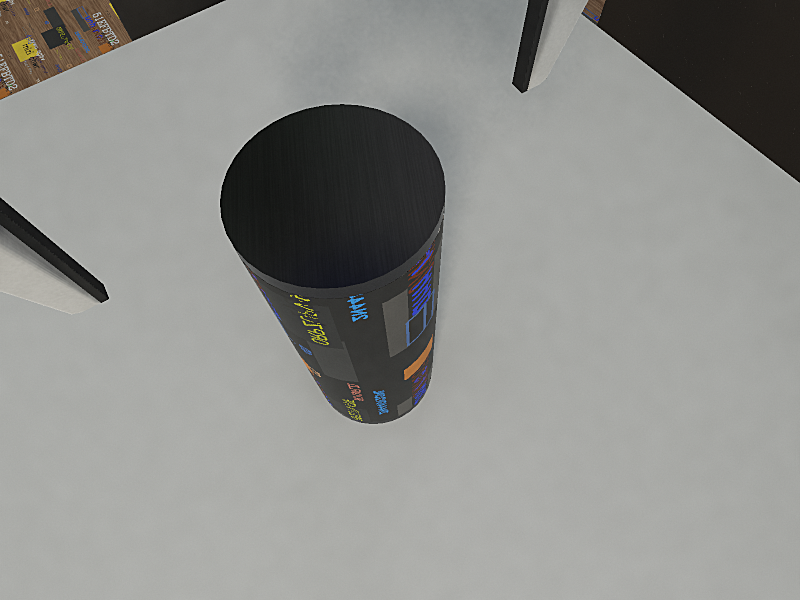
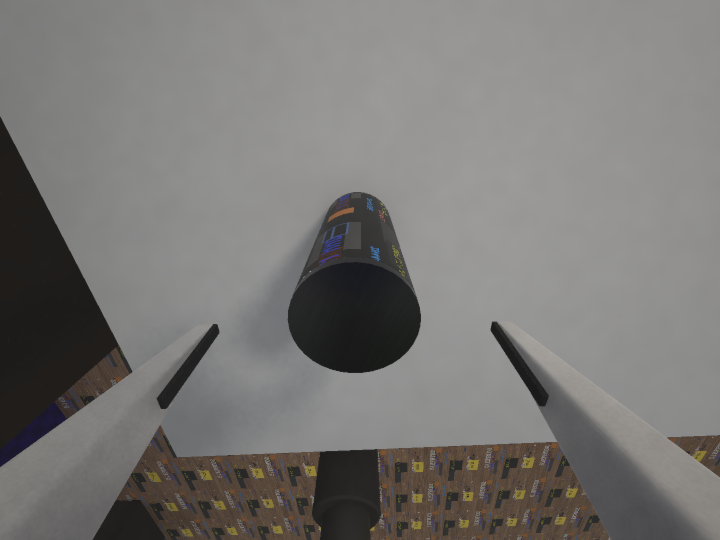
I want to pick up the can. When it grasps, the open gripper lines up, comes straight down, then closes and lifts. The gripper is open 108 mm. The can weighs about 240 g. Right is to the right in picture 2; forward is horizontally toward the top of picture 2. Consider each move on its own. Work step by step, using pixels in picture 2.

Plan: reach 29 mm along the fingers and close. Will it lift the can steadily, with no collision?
Open fingertips: (244, 292) and (467, 289)
Their height above the table: 106 mm
Way in: clear.
The fingers overlap it by 28 mm from their tips.
Width at the pads: 52 mm
Once gripped, the pads press on it head-on.
Weight: about 240 g
Center of mass: (356, 257), 3 mm horizontally from the middle of where it's gripped
The pads can hold that.
Answer: Yes

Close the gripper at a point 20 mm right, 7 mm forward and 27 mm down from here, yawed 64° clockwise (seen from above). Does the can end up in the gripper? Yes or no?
Open fingertips: (343, 173) and (437, 360)
Their height above the table: 108 mm
Way in: clear.
The fingers overlap it by 26 mm from their tips.
They meet a corner or a slope.
That's too steep for friction to hold.
Answer: No

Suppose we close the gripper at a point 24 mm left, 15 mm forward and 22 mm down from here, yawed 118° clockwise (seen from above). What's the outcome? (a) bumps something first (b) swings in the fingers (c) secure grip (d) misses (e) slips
Open fingertips: (262, 354) and (356, 153)
Their height above the table: 113 mm
Way in: clear.
The fingers overlap it by 21 mm from their tips.
They meet a corner or a slope.
That's too steep for friction to hold.
Answer: e
